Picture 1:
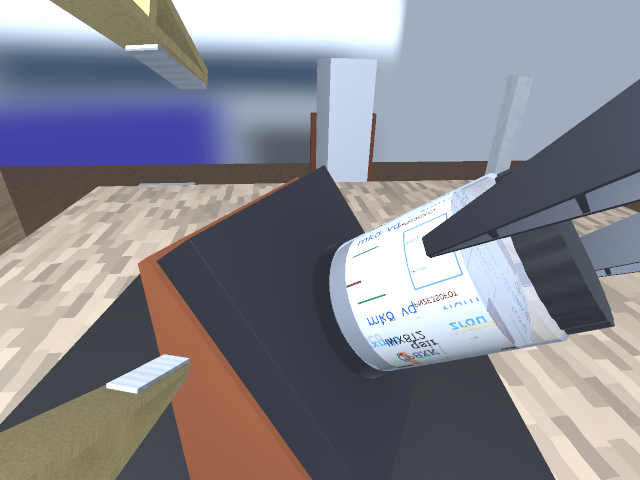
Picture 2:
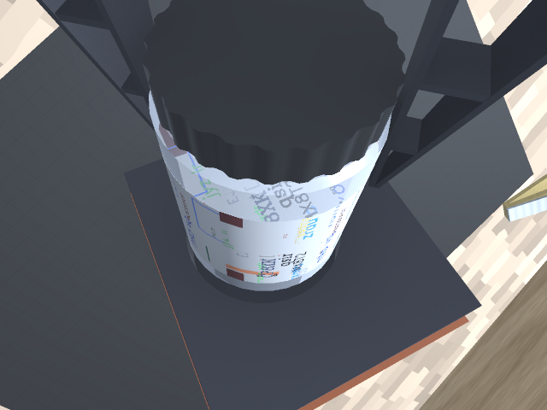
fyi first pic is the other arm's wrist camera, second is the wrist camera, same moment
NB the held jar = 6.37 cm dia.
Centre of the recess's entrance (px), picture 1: (359, 306)
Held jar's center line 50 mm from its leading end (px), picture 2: (268, 143)
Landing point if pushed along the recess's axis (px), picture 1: (359, 306)
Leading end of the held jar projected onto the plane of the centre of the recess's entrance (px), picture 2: (263, 226)
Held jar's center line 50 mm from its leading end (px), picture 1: (471, 270)
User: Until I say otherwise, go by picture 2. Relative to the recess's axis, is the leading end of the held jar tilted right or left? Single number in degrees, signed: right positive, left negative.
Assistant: -4
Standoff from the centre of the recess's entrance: 7.3 mm
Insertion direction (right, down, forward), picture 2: [0.00, 0.49, 0.87]
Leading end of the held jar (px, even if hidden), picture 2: (263, 218)
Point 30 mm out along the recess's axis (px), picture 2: (261, 190)
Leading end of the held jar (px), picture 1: (371, 302)
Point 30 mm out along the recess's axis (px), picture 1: (413, 288)
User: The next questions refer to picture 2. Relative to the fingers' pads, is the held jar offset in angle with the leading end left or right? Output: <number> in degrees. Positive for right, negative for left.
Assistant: -3
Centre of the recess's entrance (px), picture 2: (263, 226)
